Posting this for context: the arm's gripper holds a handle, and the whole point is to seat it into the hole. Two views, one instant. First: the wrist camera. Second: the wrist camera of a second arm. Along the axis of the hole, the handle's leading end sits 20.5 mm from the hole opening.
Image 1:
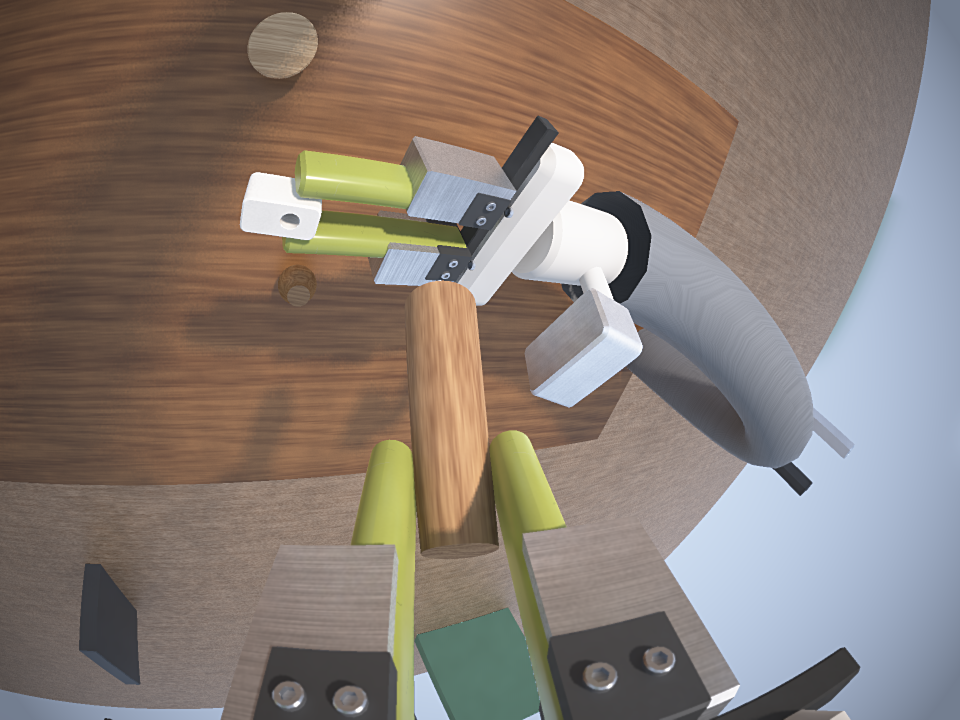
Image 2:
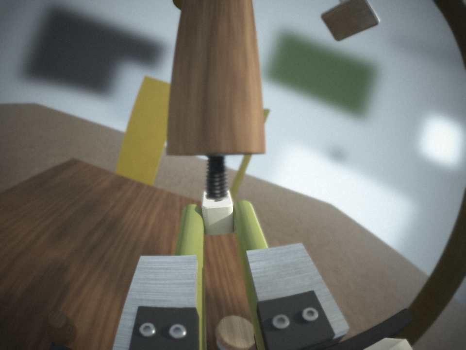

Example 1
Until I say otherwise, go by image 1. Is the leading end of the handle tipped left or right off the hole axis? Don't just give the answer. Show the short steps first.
Leading end at [438, 285]
50 mm back along its center line: [447, 405]
If it were straight, that would be at [468, 411]
The difference has a component of 22.6 px left
At about 3.36 px/mm, that's 22.6 / 3.36 = 6.7 mm
Its rear end leans asin(6.7 / 50) = 8° that way, so its leading end points right
Final answer: right
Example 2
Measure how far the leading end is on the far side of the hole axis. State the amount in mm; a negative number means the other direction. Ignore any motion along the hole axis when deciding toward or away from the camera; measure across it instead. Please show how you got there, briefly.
Image 1: leading end at [438, 285], hole at [289, 221]
Image 2: leading end at [216, 198], hole at [217, 199]
Let g be the gap along the axis, d the offset away from image 1's camera, and s the offset to the right in image 1
s ≈ 51.6 mm
In image 1 it looks 16.7 mm out along the axis: 0.64 g + 0.74 d - 0.2 s = 16.7
In image 2 it looks 0.3 mm out along the axis: 0.94 g - 0.12 d - 0.32 s = 0.3
Solving: g = 20.3 mm, d = 19.0 mm
Final answer: 19.0
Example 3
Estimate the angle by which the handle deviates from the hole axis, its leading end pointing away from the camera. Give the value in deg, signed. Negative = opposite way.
6
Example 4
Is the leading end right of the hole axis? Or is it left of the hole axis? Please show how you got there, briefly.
Leading end at [438, 285], hole at [289, 221]
Gap along the axis ≈ 20.5 mm
Pushed straight in, it lands at [430, 247]
Its miss has a component of 139.7 px right
Scale that way ≈ 2.71 px/mm
Offset = 139.7 / 2.71 = 51.5 mm
Final answer: right
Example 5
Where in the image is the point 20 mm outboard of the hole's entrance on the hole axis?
[285, 261]
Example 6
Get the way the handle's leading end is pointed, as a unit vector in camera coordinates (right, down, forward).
[-0.11, -0.79, 0.60]
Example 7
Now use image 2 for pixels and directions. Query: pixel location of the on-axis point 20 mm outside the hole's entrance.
[214, 162]
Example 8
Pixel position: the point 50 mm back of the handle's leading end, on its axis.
[217, 22]
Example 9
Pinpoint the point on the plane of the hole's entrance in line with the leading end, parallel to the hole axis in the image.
[222, 263]
